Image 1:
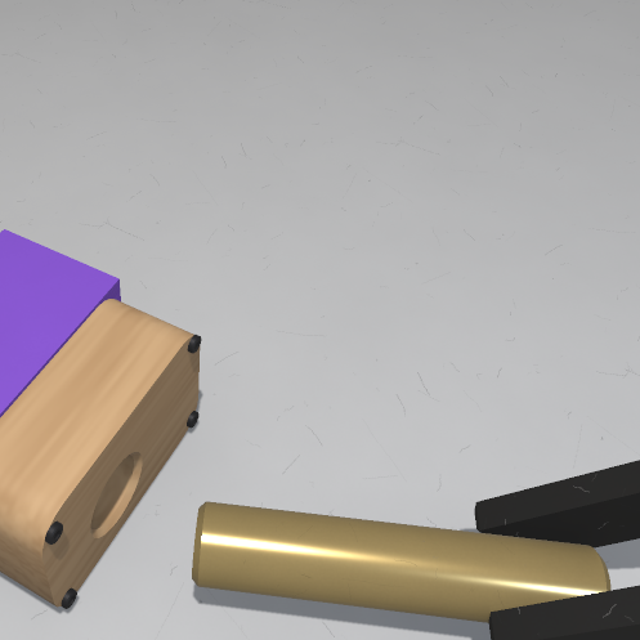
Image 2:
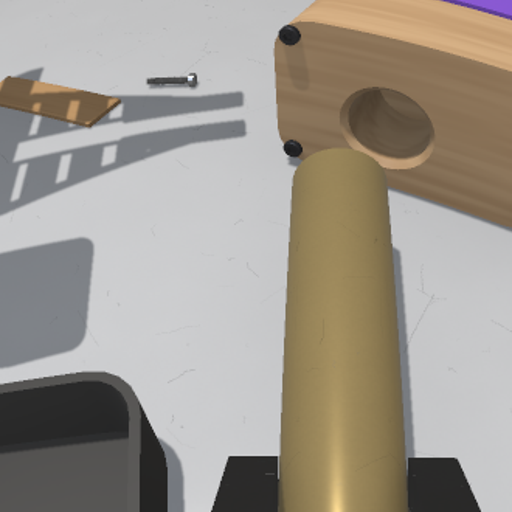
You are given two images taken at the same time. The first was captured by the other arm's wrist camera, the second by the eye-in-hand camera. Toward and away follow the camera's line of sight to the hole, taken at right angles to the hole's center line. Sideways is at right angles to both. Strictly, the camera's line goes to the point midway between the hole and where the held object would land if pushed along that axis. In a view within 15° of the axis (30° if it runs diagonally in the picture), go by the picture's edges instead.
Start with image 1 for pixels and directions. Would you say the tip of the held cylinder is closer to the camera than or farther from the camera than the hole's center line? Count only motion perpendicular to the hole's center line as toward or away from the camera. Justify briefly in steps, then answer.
Image 1: tip at (195, 542), hole at (117, 494)
Image 2: tip at (339, 179), hole at (386, 129)
Let g be the gap along the axis, d the offset away from image 1's camera, and s the offset downward in image 1
s ≈ 1.4 mm
In image 1 it looks 27.5 mm out along the axis: 0.95 g + 0.31 d = 27.5
In image 2 it looks -2.9 mm across the axis (right is positive): 0.72 d - 0.7 s = -2.9
Solving: g = 29.8 mm, d = -2.7 mm
Answer: Closer
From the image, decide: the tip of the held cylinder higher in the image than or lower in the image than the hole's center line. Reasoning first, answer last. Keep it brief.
Tip at (195, 542), hole at (117, 494)
Gap along the axis ≈ 29.8 mm
Pushed straight in, it lands at (113, 497)
Its miss has a component of 4.5 px down in the image
Scale that way ≈ 3.26 px/mm
Offset = 4.5 / 3.26 = 1.4 mm
Answer: Lower
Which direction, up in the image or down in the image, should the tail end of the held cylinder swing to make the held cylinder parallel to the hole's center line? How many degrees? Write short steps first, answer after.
Tip at (195, 542)
50 mm back along its center line: (364, 562)
If it were straight, that would be at (351, 627)
The difference has a component of 64.5 px up in the image
At about 3.56 px/mm, that's 64.5 / 3.56 = 18.1 mm
Its tail end leans asin(18.1 / 50) = 21° that way, so its tip points down in the image
Answer: Down, 21 degrees
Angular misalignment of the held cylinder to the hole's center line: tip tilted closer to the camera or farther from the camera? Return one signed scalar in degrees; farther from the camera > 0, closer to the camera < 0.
-10
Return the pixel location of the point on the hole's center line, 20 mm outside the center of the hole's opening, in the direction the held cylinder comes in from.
(171, 524)
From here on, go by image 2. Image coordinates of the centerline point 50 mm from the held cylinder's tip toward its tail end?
(341, 327)
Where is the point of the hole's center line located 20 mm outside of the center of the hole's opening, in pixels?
(361, 166)
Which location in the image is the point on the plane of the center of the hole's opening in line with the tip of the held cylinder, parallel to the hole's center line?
(379, 122)
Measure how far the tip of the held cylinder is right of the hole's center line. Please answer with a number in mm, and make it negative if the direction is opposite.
-2.9
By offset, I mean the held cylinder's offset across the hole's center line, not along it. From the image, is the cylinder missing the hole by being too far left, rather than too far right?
Yes
